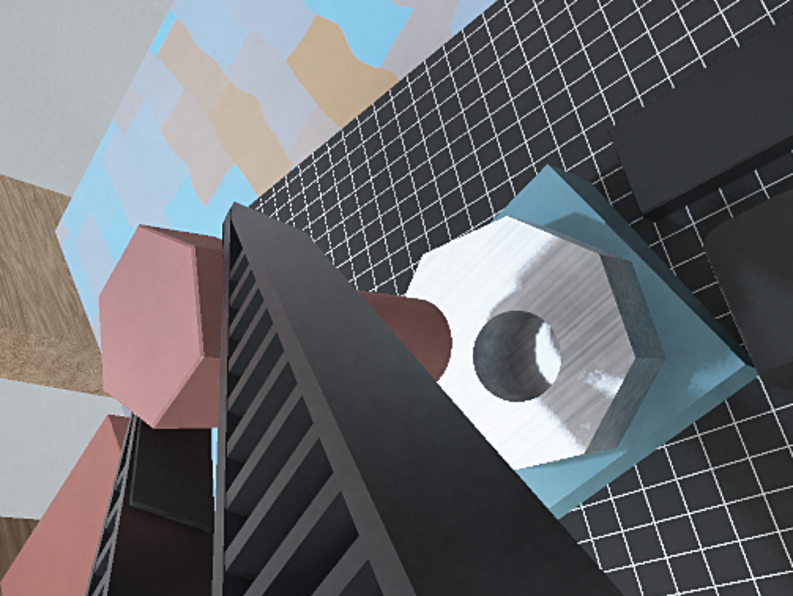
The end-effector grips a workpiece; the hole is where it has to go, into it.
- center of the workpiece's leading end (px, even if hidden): (416, 345)
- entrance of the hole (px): (514, 356)
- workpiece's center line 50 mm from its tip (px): (262, 332)
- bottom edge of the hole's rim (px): (514, 402)
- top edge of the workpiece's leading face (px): (418, 303)
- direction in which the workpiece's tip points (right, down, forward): [0.80, 0.06, 0.59]
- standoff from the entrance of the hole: 32 mm
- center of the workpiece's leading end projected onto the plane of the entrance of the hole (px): (479, 347)
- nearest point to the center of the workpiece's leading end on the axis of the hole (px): (453, 355)
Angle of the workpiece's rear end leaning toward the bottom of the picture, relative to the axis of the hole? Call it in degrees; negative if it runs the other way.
-2.1
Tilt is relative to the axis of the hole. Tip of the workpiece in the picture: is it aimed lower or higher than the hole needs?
lower
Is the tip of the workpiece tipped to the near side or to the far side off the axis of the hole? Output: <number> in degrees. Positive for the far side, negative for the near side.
-7.7
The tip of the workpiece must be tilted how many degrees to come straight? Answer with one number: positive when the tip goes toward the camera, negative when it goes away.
-7.7°
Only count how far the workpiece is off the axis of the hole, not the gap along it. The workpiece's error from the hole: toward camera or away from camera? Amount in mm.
Away from camera, 10 mm.
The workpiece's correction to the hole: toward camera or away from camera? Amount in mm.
Toward camera, 10 mm.
